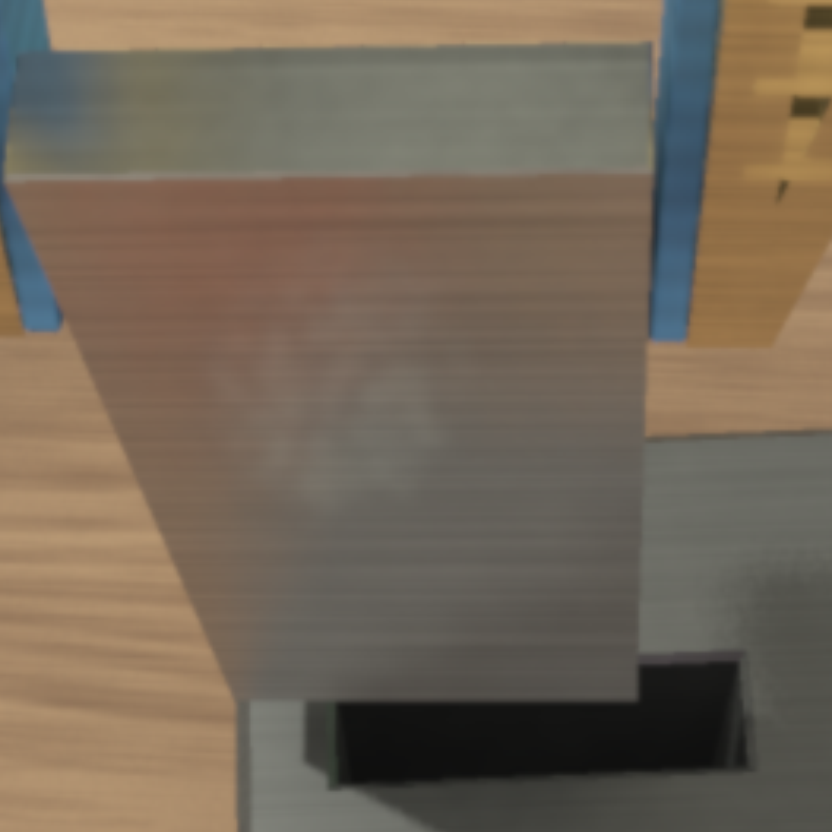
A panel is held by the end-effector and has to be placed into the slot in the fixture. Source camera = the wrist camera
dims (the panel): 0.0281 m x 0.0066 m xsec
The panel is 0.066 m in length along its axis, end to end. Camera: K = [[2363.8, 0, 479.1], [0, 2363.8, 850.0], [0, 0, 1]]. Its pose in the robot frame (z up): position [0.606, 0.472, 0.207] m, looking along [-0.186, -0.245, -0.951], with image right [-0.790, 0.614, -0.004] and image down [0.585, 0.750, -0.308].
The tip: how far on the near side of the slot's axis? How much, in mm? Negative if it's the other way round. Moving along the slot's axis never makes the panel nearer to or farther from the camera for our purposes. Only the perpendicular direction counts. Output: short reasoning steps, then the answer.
Tip at (435, 657), slot at (540, 719)
Gap along the axis ≈ 7.5 mm
Pushed straight in, it lands at (438, 696)
Its miss has a component of 22.4 px to the far side
Scale that way ≈ 12.79 px/mm
Offset = 22.4 / 12.79 = 1.8 mm
Answer: -1.8
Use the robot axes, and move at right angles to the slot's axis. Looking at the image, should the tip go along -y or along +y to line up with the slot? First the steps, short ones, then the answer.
Move right ≈ 7.4 mm, along [-0.79, 0.61, 0.00]
Move to the far side ≈ -1.8 mm, along [-0.61, -0.79, 0.00]
y: 7.4 × 0.61 + -1.8 × -0.79 = 5.9 mm
Answer: +y
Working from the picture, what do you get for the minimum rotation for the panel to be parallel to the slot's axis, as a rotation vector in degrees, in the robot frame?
[-1, -3, 0]
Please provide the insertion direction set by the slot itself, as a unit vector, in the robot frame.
[0.00, 0.00, -1.00]
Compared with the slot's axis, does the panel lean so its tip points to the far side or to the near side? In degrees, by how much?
far side, 1 degree
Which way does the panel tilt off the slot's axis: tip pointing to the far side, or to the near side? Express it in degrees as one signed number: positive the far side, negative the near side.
1
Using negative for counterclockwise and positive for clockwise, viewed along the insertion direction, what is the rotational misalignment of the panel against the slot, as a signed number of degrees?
+4°
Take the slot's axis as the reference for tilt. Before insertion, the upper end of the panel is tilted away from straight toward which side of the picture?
Left
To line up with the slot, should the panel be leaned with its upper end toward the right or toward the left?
Its upper end should be leaned toward the right.
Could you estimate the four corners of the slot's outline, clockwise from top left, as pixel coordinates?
(333, 674), (740, 657), (749, 764), (336, 782)
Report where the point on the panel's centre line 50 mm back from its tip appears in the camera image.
(364, 294)
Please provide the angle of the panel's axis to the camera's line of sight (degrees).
22 degrees
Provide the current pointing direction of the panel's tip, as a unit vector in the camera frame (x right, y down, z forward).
[0.05, 0.28, 0.96]
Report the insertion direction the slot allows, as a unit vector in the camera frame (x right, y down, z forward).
[0.00, 0.31, 0.95]
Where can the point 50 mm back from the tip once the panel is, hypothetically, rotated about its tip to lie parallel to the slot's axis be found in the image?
(414, 271)
